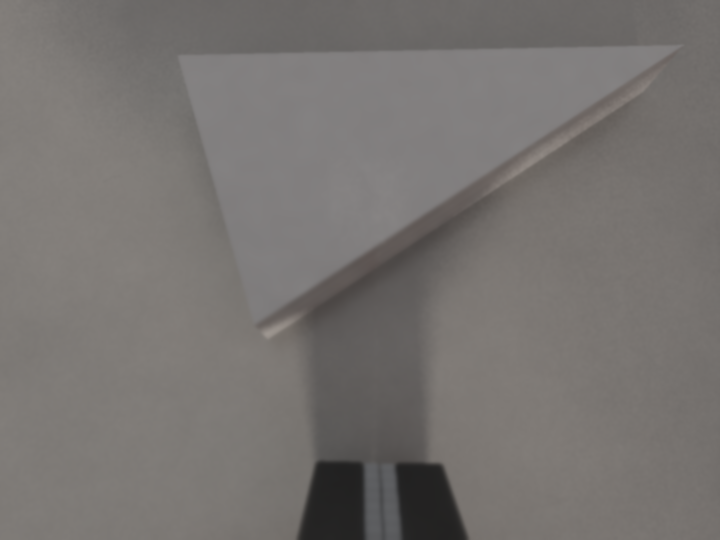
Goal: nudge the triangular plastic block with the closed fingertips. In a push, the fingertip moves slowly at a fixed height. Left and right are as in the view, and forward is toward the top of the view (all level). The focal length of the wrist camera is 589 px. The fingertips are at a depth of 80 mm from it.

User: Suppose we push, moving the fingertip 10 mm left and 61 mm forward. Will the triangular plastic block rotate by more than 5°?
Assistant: Yes
